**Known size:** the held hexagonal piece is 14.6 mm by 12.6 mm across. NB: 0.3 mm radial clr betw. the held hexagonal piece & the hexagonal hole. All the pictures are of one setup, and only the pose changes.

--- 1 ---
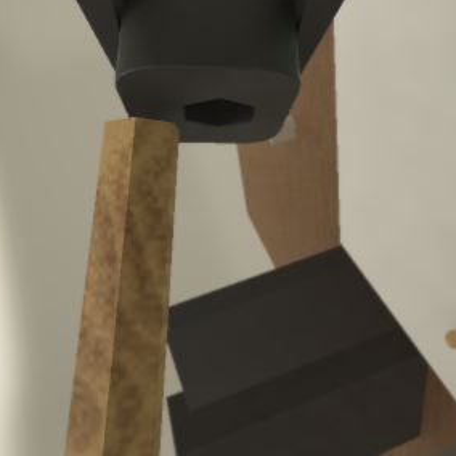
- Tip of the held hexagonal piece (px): (143, 127)
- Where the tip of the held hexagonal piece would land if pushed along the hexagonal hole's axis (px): (144, 112)

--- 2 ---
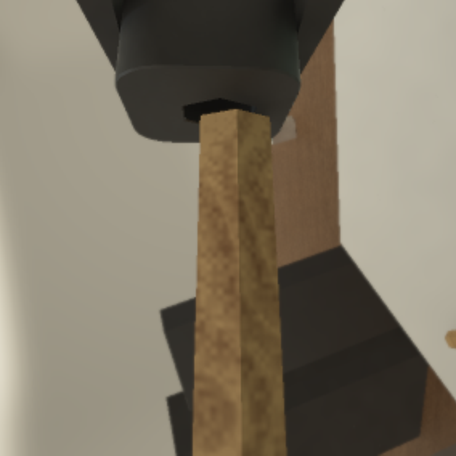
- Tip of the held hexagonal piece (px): (233, 123)
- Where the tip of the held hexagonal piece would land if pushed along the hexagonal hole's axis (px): (233, 114)

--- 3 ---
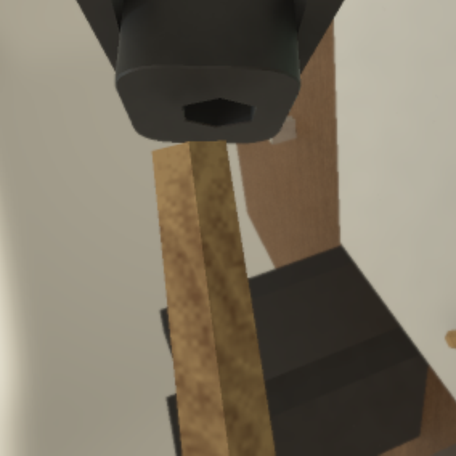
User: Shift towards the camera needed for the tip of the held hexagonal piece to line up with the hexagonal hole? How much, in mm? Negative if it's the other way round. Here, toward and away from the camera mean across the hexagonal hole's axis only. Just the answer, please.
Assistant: -3
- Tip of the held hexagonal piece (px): (189, 149)
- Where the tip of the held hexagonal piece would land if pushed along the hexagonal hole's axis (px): (191, 107)

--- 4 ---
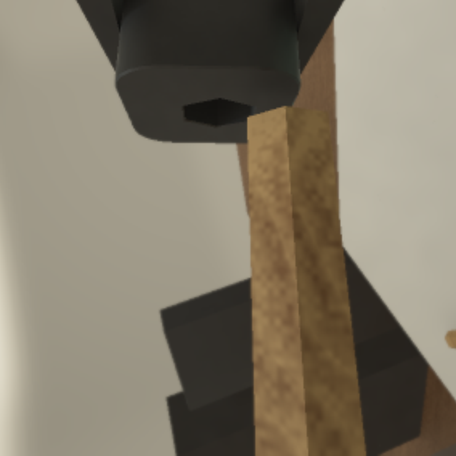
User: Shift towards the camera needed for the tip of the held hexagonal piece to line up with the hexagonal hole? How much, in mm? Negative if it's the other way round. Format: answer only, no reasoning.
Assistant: -9
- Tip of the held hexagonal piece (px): (288, 122)
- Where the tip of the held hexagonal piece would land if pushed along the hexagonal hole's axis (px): (286, 94)

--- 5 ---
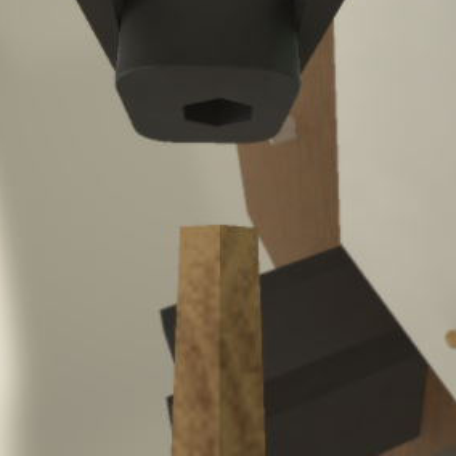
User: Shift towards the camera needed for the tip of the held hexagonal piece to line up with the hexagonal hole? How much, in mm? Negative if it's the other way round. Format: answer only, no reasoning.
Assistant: 0
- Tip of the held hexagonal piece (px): (218, 230)
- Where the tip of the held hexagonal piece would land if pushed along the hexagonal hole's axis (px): (218, 114)

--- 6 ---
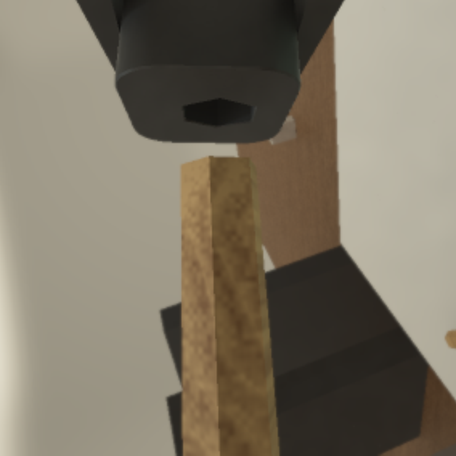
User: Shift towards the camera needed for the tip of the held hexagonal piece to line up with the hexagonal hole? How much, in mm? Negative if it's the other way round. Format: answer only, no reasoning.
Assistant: 2
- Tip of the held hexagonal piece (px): (219, 165)
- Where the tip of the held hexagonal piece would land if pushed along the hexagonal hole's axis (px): (219, 117)

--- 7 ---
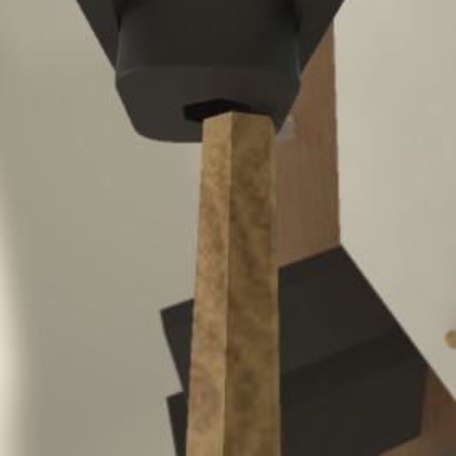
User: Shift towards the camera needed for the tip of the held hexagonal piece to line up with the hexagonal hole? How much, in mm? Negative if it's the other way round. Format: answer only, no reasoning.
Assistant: 2
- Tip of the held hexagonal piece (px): (240, 124)
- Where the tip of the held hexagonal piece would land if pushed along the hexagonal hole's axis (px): (239, 118)
